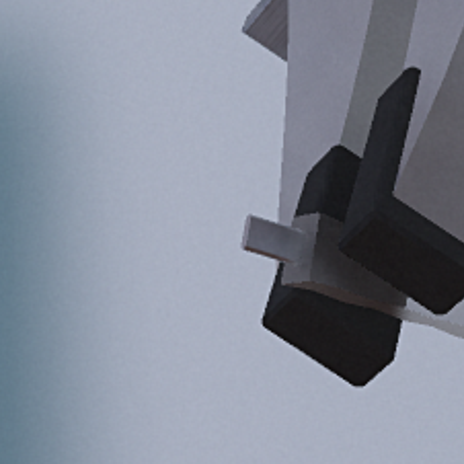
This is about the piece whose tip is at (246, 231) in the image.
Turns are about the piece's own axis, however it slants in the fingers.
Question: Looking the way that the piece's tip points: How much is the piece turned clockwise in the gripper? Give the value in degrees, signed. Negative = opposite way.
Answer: -32
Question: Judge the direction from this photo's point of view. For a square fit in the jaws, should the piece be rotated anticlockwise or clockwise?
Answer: anticlockwise
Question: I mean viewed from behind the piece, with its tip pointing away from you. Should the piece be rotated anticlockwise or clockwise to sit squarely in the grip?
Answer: clockwise
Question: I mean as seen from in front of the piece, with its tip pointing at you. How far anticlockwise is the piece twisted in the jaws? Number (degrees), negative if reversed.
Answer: -32
